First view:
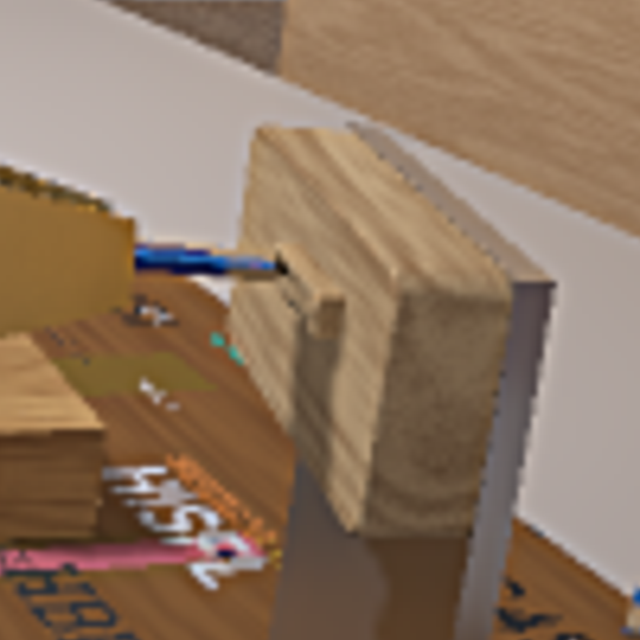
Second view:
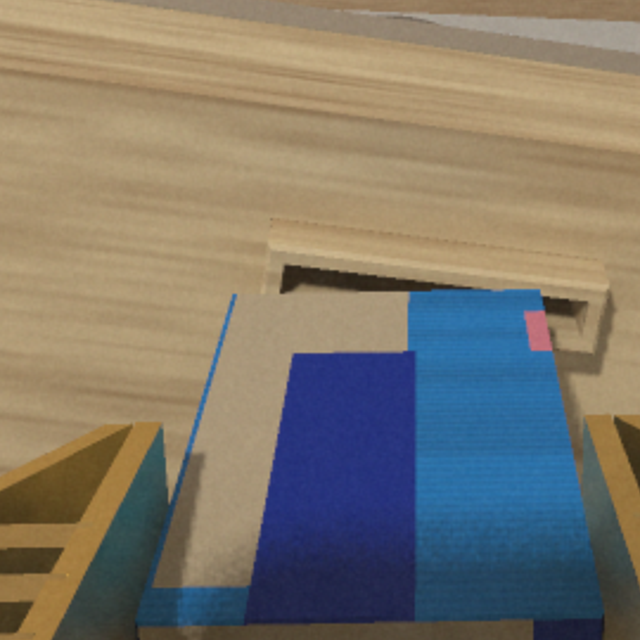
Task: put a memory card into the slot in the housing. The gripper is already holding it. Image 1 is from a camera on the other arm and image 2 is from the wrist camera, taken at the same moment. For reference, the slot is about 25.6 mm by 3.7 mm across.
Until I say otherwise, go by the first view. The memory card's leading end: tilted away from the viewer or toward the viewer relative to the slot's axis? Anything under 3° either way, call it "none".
none
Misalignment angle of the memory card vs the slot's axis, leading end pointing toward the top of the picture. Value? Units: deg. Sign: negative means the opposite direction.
-2
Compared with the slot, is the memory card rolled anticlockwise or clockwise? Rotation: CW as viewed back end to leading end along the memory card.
Anticlockwise
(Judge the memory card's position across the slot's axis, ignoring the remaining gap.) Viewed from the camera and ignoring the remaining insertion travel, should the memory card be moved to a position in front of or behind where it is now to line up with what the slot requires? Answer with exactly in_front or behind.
in_front
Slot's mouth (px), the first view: [293, 288]
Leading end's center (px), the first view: [263, 266]
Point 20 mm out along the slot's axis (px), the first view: [170, 281]
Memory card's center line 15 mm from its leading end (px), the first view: [172, 258]
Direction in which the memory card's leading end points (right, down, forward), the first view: [0.99, 0.11, 0.07]
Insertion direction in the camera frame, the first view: [0.99, 0.08, 0.10]
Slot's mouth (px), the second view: [434, 302]
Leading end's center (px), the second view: [386, 302]
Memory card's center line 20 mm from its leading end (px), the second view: [378, 476]
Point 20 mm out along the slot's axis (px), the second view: [447, 472]
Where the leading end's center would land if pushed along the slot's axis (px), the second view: [386, 273]
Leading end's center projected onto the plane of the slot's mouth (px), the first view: [288, 267]
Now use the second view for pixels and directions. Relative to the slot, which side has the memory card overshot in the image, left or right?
Left
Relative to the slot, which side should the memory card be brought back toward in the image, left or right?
Right
